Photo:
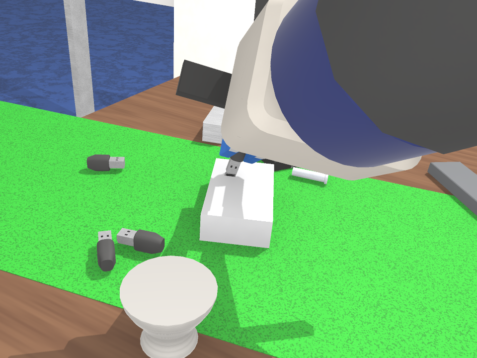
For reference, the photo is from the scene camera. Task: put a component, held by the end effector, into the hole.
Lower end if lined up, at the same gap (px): (230, 170)
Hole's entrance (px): (230, 173)
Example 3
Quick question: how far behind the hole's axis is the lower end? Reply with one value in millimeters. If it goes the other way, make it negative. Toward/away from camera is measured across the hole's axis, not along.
-1.1
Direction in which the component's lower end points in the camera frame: [-0.32, 0.83, 0.46]
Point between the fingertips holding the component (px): (238, 149)
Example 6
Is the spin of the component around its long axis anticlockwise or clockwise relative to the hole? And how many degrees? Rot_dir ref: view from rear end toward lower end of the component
Unclear from this view: somewhere between 21 degrees clockwise and 23 degrees anticlockwise. I'd look again from closer, or from another side.
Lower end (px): (230, 170)
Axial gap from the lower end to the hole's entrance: 3.0 mm
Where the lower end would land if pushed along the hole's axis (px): (230, 174)
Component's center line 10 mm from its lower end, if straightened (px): (231, 159)
